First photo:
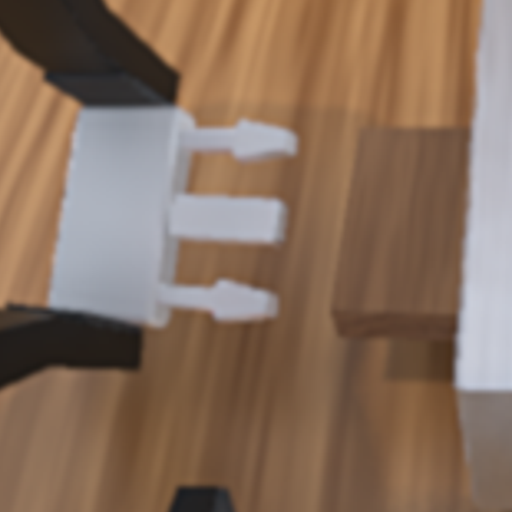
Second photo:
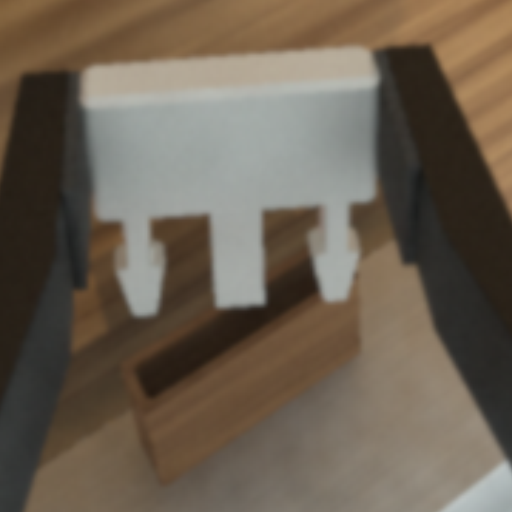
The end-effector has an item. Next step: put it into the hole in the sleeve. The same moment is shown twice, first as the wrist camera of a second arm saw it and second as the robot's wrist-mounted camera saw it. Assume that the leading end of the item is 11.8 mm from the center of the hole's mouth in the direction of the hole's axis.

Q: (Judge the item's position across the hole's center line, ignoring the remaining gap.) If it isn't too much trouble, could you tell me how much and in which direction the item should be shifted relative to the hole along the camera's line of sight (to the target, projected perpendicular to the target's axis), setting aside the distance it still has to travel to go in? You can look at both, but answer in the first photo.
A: 2.4 mm away from the camera

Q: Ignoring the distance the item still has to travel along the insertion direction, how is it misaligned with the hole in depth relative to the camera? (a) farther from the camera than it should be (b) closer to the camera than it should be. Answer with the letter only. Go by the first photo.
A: b

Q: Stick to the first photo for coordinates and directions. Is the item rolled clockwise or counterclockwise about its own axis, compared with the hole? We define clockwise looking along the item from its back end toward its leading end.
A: clockwise

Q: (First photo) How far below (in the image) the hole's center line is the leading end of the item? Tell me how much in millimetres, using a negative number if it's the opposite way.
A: -0.6

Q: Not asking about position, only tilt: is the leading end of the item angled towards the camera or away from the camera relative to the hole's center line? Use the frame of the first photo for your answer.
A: towards

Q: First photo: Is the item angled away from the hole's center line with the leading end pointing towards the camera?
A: yes
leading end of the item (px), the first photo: [281, 222]
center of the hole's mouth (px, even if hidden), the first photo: [349, 227]
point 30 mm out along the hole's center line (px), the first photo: [189, 224]
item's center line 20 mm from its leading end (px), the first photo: [181, 217]
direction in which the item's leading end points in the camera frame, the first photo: [0.98, 0.02, -0.18]
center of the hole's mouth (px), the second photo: [242, 319]
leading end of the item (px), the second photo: [238, 293]
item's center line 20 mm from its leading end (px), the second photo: [234, 200]
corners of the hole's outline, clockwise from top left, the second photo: [130, 367], [326, 244], [347, 273], [148, 402]
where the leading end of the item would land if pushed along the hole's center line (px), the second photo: [244, 334]
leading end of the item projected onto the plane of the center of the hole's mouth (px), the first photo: [346, 223]
